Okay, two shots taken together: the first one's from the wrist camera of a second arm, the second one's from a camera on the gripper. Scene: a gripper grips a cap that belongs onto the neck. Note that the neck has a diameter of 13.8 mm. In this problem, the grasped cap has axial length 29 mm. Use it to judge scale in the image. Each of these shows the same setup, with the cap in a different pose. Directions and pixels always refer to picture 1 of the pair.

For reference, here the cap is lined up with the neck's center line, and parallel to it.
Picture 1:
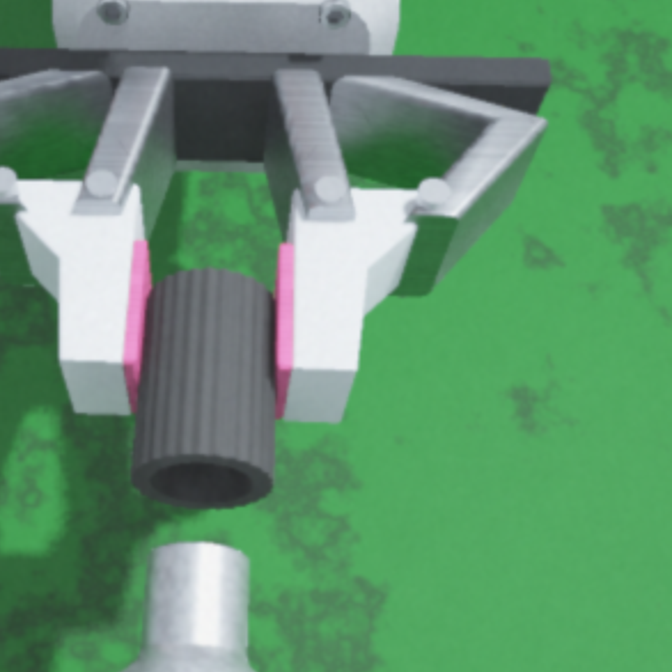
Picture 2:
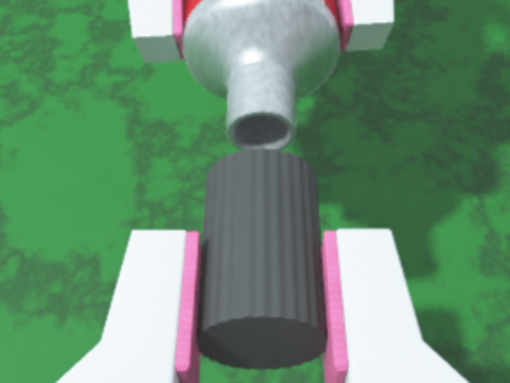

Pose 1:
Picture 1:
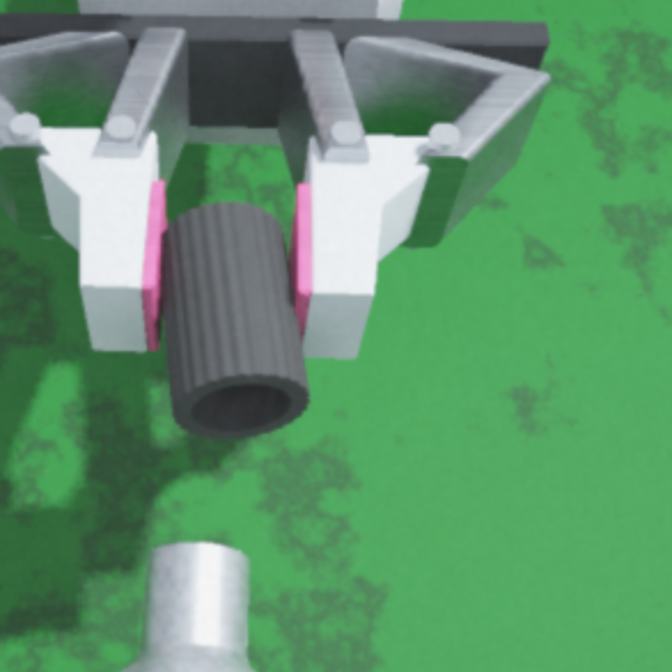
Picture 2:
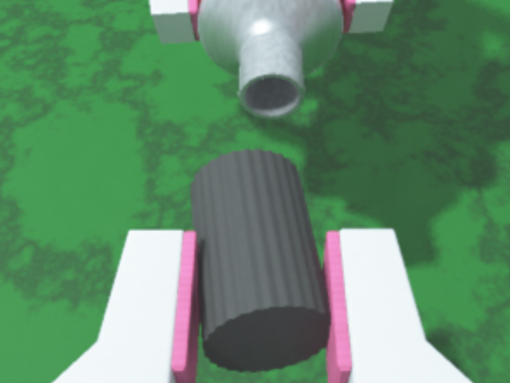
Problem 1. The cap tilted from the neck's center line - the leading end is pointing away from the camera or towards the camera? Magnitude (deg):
0°
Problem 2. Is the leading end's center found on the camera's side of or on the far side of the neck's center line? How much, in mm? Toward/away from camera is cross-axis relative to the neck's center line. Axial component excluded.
0 mm
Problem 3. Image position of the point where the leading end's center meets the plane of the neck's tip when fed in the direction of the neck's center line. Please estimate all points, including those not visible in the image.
(236, 560)

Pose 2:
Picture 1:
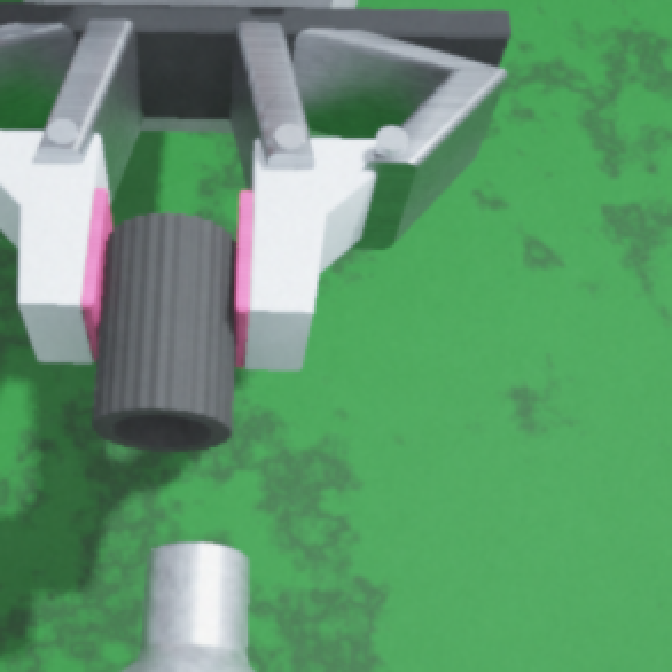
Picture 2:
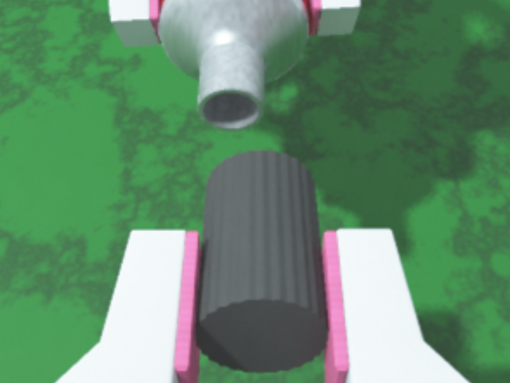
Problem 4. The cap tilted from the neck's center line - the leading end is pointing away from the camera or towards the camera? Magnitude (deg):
Away, 8°
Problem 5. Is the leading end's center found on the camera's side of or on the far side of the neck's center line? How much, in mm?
0 mm
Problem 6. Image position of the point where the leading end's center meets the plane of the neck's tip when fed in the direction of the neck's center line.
(153, 556)

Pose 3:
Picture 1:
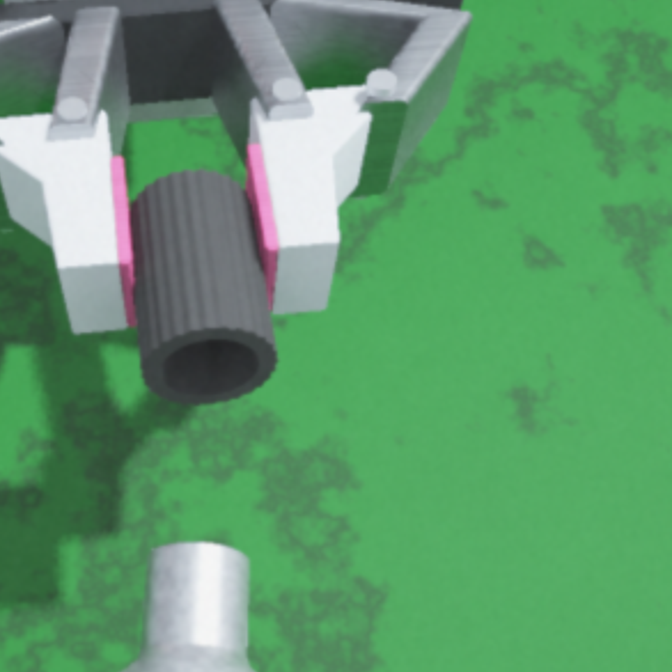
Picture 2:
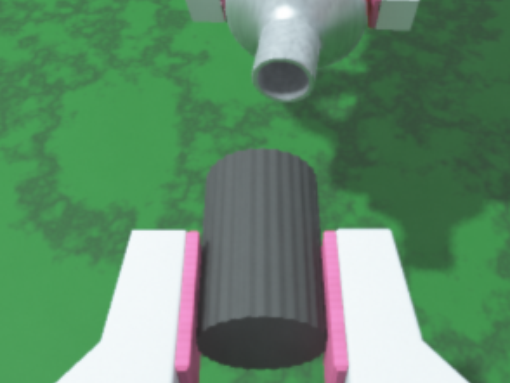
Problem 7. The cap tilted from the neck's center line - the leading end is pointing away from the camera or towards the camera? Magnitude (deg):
Towards, 3°
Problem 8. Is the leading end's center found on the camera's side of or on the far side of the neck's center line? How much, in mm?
Camera's side, 2 mm
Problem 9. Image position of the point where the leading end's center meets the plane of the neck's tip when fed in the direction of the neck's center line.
(200, 554)

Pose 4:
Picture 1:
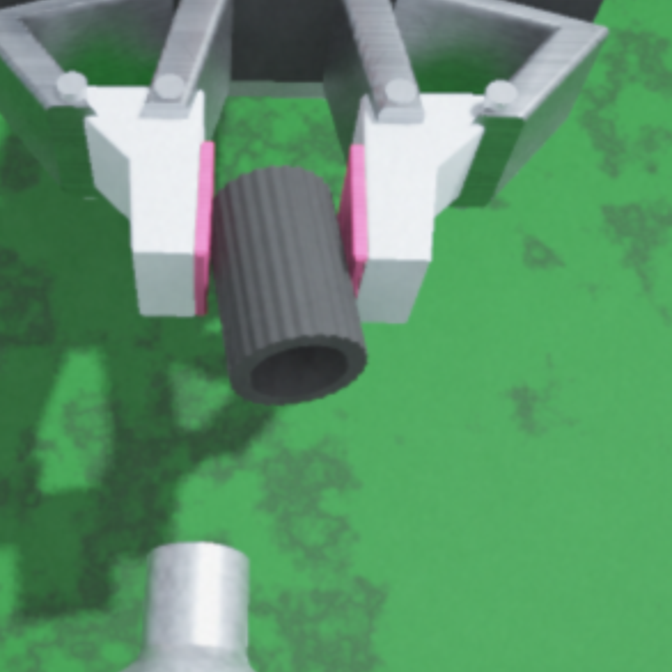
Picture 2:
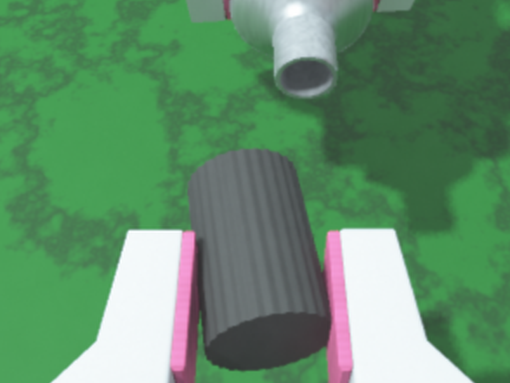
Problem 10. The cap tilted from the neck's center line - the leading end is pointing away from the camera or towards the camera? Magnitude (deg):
Away, 1°
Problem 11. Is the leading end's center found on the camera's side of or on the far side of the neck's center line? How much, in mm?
Camera's side, 2 mm
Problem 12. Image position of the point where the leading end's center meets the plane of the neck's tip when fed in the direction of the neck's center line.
(297, 557)
